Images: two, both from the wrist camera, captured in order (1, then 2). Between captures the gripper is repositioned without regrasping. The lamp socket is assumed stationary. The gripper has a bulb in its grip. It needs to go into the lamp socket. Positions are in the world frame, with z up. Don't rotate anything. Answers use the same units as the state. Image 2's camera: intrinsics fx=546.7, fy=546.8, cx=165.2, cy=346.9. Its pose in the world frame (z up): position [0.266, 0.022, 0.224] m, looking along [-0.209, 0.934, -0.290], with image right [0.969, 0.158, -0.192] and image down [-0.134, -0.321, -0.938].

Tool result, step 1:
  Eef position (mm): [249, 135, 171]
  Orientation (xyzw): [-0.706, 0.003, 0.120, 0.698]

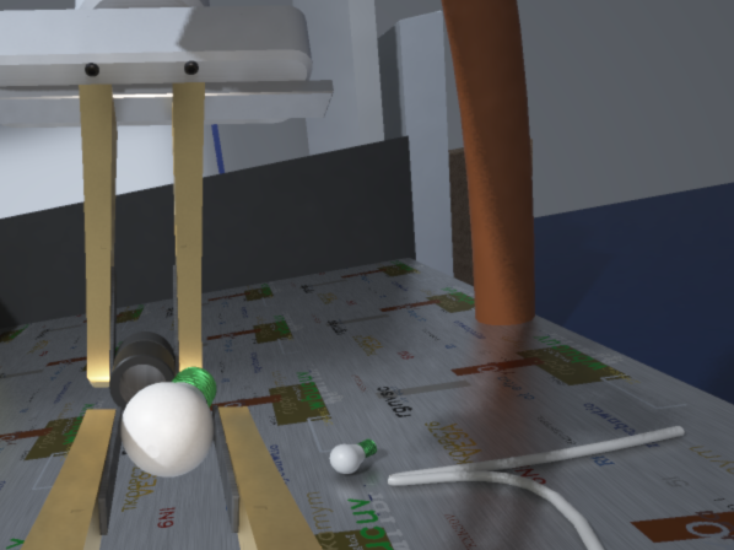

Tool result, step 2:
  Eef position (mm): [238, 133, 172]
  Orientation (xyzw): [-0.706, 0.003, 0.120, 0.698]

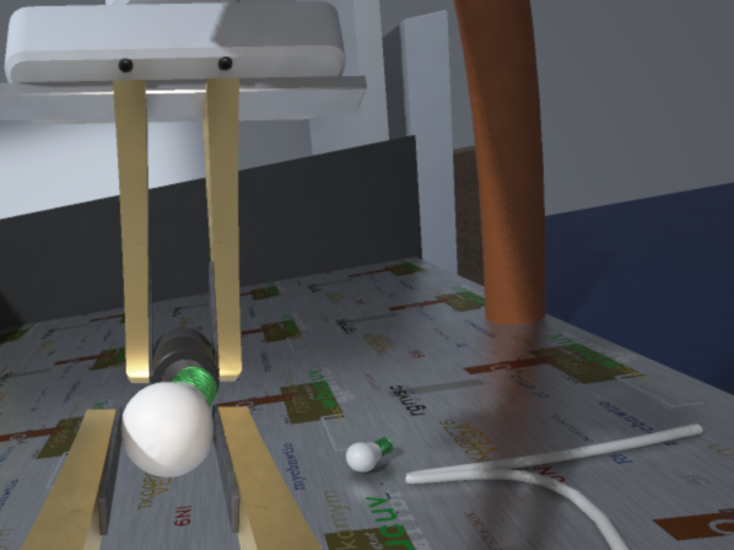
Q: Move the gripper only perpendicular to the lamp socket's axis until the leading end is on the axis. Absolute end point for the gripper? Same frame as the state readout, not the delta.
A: [236, 133, 173]
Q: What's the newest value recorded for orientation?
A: [-0.706, 0.003, 0.120, 0.698]
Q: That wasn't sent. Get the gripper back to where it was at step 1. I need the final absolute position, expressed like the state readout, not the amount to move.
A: [249, 135, 171]
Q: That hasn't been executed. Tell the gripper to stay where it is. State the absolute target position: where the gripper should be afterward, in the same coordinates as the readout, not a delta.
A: [238, 133, 172]
